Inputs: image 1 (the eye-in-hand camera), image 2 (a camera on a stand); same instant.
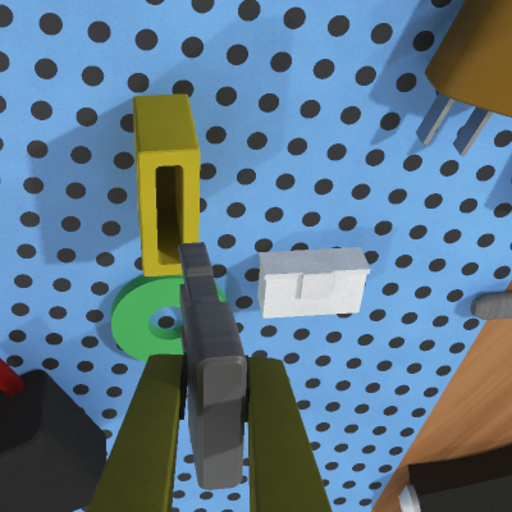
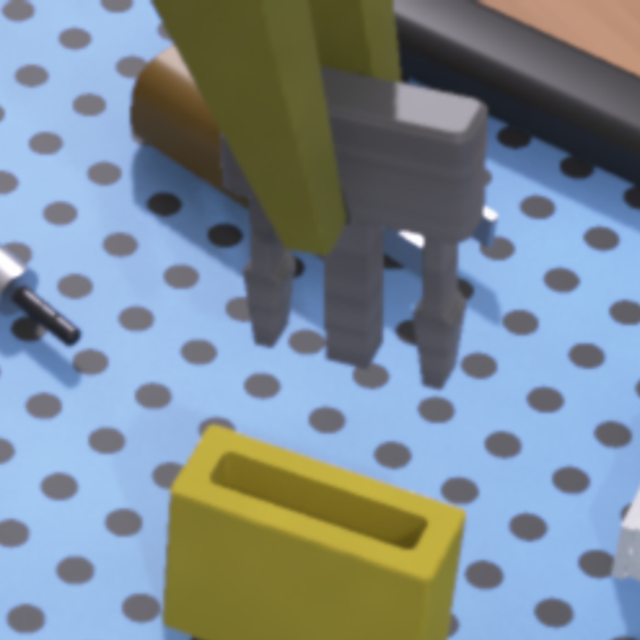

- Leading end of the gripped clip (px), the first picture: (192, 292)
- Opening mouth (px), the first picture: (170, 217)
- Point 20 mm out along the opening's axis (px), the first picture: (176, 265)
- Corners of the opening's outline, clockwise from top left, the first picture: (155, 166), (183, 164), (183, 263), (158, 265)
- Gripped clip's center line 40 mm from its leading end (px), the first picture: (217, 411)
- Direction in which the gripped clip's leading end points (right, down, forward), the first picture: [-0.12, -0.55, 0.82]
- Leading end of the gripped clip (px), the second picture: (354, 353)
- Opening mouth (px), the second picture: (318, 500)
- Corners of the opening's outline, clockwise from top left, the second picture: (225, 449), (431, 519), (413, 552), (206, 481)
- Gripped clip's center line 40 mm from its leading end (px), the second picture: (351, 123)
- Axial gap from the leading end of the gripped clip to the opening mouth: 28 mm
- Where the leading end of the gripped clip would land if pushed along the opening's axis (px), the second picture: (338, 490)
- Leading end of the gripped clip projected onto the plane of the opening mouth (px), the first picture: (181, 222)

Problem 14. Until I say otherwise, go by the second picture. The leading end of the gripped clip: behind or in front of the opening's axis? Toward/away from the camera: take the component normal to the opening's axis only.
Behind

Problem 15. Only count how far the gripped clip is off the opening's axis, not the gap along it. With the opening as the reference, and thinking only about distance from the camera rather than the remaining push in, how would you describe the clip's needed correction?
Closer to the camera

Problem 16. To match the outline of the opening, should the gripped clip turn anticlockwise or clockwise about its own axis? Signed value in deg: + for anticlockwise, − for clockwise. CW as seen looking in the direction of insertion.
0

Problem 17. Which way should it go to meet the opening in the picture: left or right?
Left

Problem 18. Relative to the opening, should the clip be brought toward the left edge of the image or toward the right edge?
It should be brought toward the left edge.

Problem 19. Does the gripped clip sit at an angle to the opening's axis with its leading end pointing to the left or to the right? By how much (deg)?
Right, 5 degrees

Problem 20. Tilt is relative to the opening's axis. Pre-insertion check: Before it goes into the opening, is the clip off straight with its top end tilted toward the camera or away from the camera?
Its top end is tilted 3° away from the camera.

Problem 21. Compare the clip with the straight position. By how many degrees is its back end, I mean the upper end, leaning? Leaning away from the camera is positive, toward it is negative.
+3°
